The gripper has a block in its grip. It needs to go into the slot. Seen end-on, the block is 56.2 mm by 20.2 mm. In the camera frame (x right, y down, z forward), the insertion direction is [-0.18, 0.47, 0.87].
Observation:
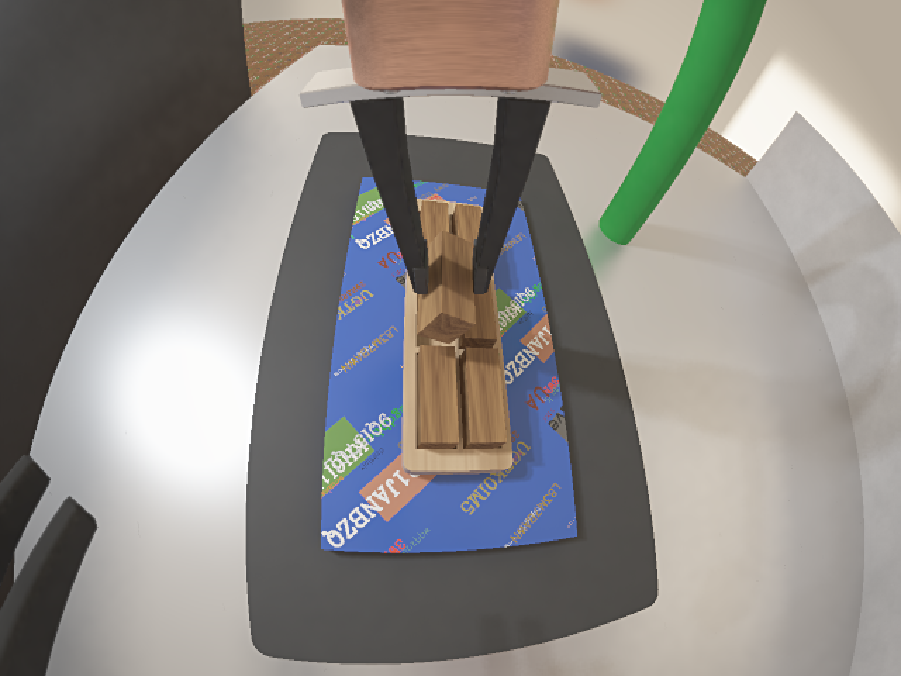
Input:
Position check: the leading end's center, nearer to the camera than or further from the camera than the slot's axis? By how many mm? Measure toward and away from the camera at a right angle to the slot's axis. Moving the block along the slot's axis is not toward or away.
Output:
Nearer, 9.9 mm

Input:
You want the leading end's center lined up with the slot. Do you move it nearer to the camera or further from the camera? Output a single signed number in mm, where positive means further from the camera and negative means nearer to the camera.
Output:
9.9

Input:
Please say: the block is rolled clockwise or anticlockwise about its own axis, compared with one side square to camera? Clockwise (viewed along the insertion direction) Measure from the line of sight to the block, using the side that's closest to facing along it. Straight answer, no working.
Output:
Anticlockwise

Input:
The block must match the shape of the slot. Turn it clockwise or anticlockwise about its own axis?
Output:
Anticlockwise

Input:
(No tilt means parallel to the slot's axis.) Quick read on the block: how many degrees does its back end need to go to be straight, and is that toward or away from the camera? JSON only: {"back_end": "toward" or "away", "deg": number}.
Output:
{"back_end": "toward", "deg": 5}

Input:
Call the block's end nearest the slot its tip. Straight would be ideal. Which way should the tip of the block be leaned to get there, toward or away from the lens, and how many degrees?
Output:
Away from the lens, 5°
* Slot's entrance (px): (433, 307)
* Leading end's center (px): (434, 297)
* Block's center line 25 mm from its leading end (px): (457, 273)
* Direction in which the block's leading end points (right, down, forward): [-0.53, 0.41, 0.74]
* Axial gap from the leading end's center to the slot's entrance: 25.8 mm
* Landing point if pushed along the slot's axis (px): (428, 319)
